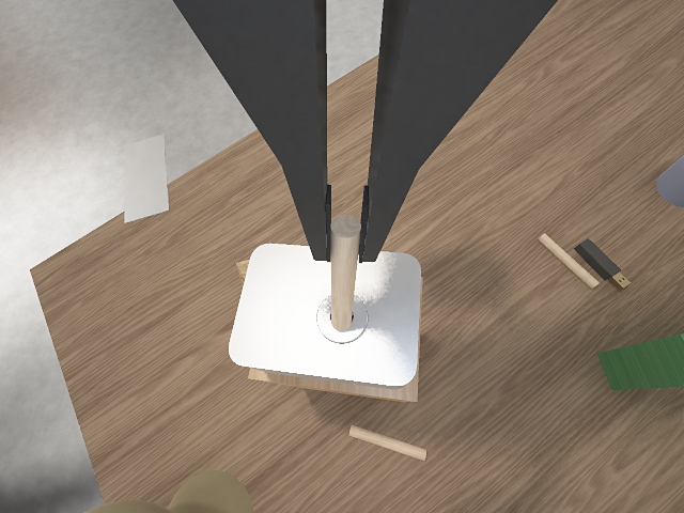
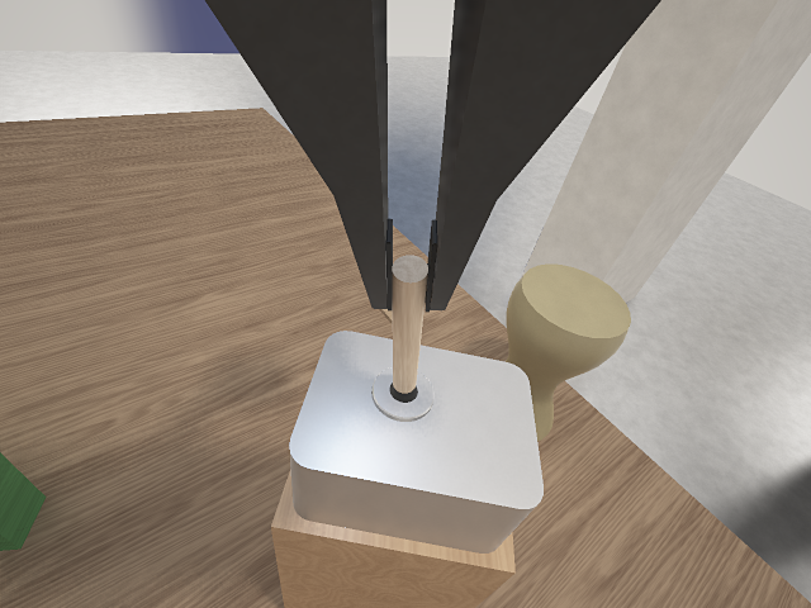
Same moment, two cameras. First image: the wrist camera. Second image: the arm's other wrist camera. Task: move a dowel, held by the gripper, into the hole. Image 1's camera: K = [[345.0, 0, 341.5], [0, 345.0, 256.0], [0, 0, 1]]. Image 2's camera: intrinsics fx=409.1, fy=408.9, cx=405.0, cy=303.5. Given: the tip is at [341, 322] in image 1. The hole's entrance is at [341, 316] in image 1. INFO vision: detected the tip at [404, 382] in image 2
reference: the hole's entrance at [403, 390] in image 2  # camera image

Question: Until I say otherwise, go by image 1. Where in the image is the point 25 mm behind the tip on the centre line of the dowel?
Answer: [342, 290]

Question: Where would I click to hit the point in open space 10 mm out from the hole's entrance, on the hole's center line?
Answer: [338, 310]

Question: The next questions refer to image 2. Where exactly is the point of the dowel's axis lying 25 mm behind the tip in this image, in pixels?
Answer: [406, 345]

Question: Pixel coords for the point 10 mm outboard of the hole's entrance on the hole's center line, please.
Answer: [408, 371]

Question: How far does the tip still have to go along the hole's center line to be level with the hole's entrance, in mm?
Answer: 1.1 mm

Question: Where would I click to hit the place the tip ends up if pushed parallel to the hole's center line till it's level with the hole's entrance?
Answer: [404, 384]

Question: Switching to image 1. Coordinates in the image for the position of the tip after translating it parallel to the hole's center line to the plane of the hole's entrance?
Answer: [341, 322]

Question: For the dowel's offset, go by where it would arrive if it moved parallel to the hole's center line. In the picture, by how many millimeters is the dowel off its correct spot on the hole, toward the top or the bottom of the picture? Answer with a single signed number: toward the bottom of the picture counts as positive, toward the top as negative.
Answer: +2.5 mm

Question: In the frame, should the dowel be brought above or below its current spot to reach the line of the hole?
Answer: Above

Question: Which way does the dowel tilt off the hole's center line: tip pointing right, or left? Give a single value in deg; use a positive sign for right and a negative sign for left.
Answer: -7.7

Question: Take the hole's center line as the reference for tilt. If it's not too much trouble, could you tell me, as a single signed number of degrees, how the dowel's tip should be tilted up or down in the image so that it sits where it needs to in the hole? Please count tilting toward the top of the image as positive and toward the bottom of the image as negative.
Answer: +12.3°

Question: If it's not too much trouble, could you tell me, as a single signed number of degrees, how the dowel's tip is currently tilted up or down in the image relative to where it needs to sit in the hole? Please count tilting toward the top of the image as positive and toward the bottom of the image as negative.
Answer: -12.3°
